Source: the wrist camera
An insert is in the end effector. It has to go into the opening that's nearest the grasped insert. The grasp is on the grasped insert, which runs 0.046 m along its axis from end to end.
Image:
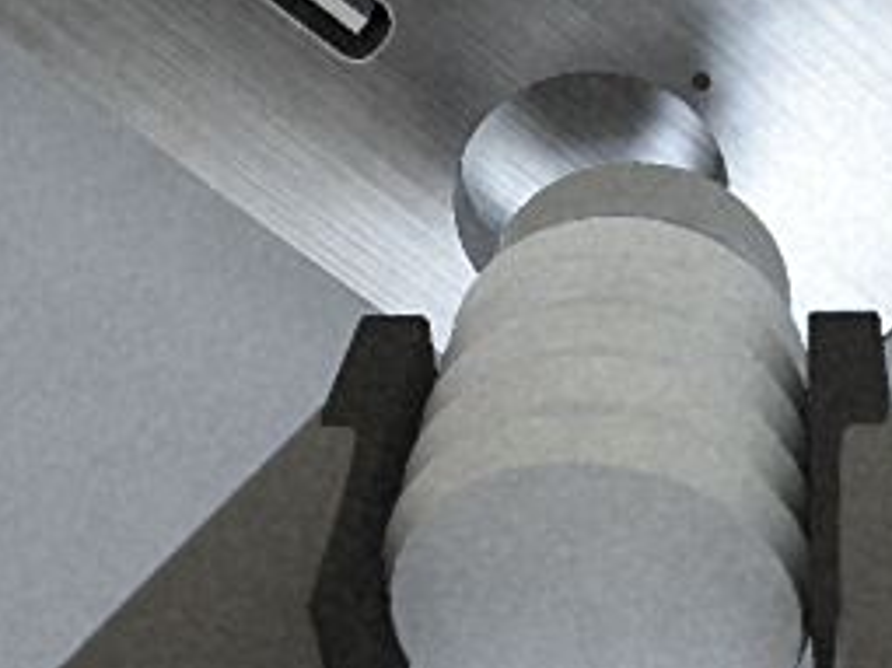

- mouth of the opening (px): (592,204)
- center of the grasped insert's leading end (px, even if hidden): (639,292)
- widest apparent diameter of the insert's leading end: 287 px
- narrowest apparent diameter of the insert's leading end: 247 px
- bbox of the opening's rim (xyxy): [453, 71, 729, 328]
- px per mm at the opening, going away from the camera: 9.0
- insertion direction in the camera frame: [-0.13, -0.39, 0.91]
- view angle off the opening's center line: 21.9°
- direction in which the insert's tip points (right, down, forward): [0.00, -0.46, 0.89]
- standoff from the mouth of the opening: 18 mm
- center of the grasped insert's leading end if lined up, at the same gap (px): (597,275)
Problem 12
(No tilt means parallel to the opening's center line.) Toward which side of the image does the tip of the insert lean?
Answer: Right
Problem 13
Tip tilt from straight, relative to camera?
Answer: 4.2° toward the camera.
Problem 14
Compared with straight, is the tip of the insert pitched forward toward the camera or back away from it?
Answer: The tip is pitched forward toward the camera.
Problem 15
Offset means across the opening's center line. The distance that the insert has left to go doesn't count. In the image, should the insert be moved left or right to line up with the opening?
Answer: Left
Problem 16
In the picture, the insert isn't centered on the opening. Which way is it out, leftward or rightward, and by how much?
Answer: Rightward, 4 mm
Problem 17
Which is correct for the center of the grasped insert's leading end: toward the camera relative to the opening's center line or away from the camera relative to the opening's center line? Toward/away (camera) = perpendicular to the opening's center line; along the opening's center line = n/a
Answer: away
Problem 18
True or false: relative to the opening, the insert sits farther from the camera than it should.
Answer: True
